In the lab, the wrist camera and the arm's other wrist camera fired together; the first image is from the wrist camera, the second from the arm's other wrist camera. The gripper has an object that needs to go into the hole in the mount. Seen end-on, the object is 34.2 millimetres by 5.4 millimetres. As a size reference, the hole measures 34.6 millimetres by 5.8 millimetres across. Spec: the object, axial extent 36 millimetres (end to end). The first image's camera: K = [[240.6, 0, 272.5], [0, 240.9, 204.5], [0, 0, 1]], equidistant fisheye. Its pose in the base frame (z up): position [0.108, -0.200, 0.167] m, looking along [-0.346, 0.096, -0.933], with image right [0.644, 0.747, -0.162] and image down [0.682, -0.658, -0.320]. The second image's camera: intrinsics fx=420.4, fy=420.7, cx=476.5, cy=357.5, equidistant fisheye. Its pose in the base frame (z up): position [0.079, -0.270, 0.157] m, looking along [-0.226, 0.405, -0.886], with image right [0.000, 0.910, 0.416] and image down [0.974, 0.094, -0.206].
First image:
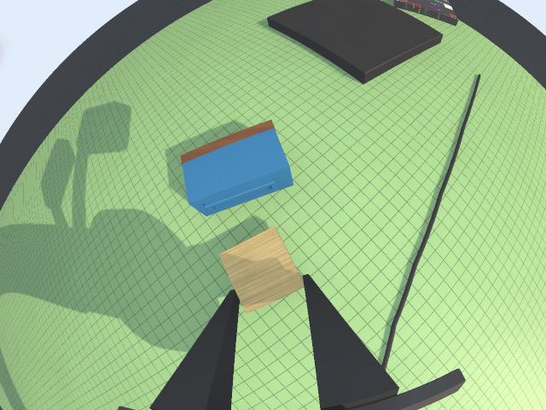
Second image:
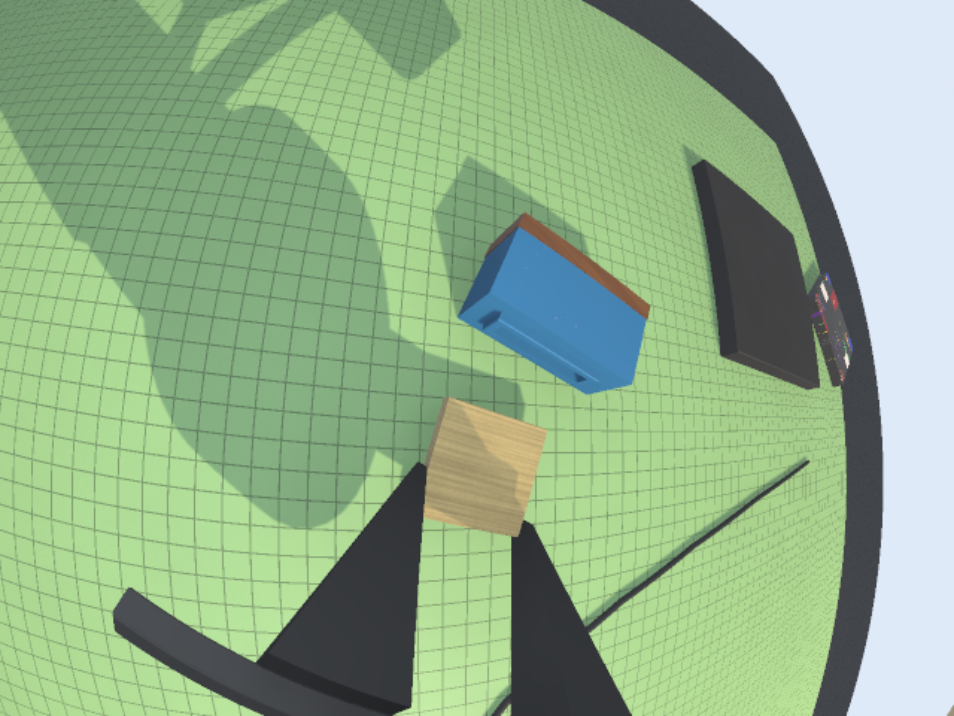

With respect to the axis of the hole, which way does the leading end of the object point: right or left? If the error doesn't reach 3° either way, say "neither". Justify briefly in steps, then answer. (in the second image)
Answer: Leading end at (497, 414)
30 mm back along its center line: (470, 508)
If it were straight, that would be at (461, 505)
The difference has a component of 9.6 px right
At about 3.38 px/mm, that's 9.6 / 3.38 = 2.8 mm
Its tail end leans asin(2.8 / 30) = 5° that way, so its leading end points left
Final answer: Left
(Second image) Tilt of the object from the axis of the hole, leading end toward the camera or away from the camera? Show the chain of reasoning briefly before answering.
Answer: If it were straight, the object would be seen about 74° from end-on
It's seen about 83° from end-on
Its tail end leans 83 - 74 = 9° away from the camera, so its leading end points toward the camera
Final answer: Toward
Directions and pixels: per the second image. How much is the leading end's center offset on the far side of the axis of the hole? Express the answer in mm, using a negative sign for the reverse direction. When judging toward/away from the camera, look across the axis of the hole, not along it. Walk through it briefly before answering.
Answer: The second image: leading end at (497, 414), hole at (541, 356)
The first image: leading end at (247, 240), hole at (242, 198)
Let g be the gap along the axis, d the offset away from the second image's camera, and s the offset to the right in the second image
s ≈ -6.8 mm
In the second image it looks 21.1 mm out along the axis: 0.91 g + 0.42 d + 0.01 s = 21.1
In the first image it looks -3.8 mm across the axis (right is positive): 0.57 d + 0.82 s = -3.8
Solving: g = 21.8 mm, d = 3.1 mm
Final answer: +3.1
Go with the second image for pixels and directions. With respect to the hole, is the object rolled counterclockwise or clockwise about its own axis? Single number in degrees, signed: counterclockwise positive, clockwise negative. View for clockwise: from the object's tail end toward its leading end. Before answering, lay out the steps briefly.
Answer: Across its leading end, its midline runs from (446, 396) to (543, 429)
Matched to the hole, that would run from (446, 396) to (542, 429)
So it's rolled about 1° counterclockwise
Final answer: +1
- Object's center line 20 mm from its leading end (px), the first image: (263, 274)
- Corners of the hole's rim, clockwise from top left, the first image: (211, 207), (271, 185), (272, 189), (215, 210)
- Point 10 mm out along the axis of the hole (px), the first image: (246, 215)
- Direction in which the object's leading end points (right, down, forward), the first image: [-0.44, -0.85, 0.27]
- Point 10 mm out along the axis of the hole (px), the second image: (532, 384)
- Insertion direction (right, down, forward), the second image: [0.36, -0.86, 0.37]
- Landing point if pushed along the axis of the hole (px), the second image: (520, 353)
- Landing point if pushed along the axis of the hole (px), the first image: (237, 204)
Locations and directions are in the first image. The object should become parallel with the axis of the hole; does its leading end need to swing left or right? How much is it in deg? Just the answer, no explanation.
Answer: 9° right
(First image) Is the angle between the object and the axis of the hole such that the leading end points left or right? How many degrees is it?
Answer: 9° left
